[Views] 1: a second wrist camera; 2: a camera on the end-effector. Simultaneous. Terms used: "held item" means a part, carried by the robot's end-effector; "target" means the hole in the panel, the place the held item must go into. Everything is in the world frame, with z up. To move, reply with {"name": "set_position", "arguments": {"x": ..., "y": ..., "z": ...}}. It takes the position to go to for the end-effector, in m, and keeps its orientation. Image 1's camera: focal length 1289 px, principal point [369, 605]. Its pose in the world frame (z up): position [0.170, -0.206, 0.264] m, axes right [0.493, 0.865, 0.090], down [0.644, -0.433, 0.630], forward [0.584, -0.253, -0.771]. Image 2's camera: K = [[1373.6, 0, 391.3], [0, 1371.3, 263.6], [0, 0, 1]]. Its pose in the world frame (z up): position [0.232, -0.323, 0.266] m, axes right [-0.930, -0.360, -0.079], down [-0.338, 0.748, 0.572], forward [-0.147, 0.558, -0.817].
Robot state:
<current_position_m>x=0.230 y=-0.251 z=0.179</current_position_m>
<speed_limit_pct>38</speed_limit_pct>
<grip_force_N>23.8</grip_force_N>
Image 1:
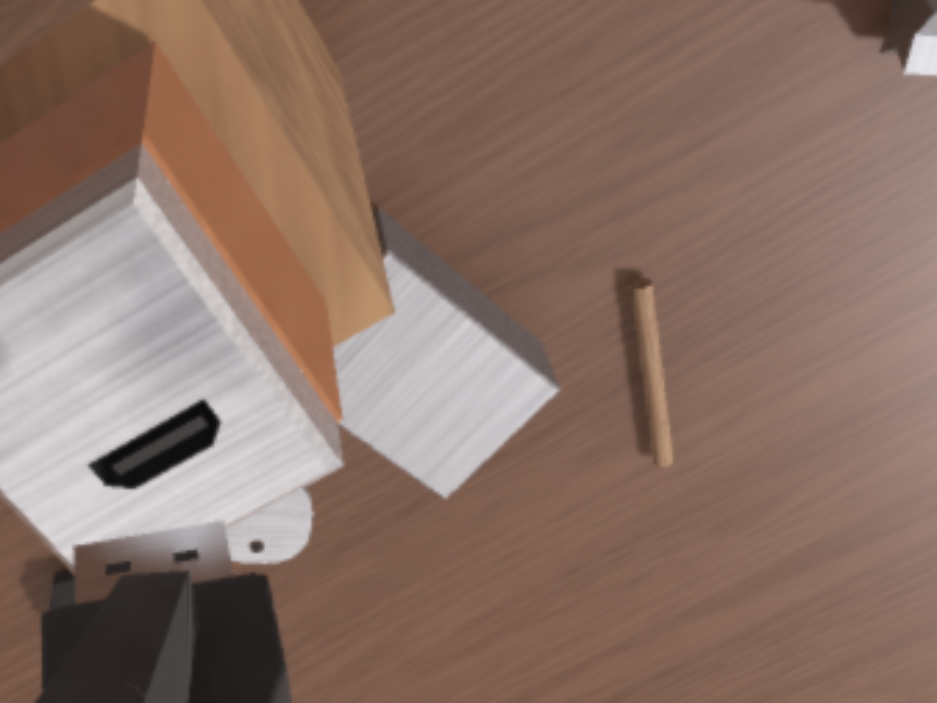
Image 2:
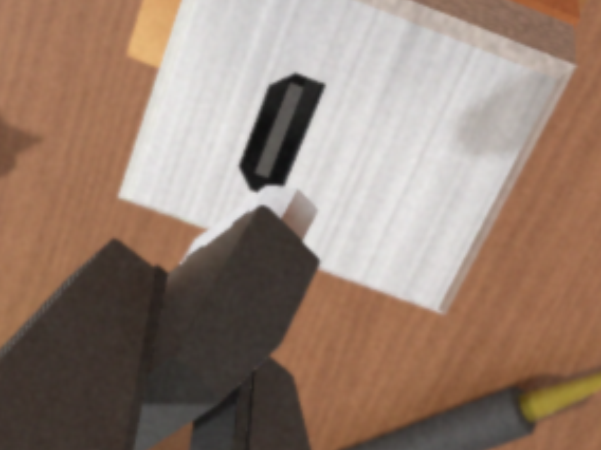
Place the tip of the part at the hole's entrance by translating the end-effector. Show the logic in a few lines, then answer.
Now at x=0.230 y=-0.251 z=0.179
Move by x=0.000 y=0.000 z=-0.017
x: 0.230 + 0.000 = 0.230
y: -0.251 + 0.000 = -0.251
z: 0.179 - 0.017 = 0.162
=> {"name": "set_position", "arguments": {"x": 0.230, "y": -0.251, "z": 0.162}}
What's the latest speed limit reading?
38%
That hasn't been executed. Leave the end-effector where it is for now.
{"name": "set_position", "arguments": {"x": 0.230, "y": -0.251, "z": 0.179}}
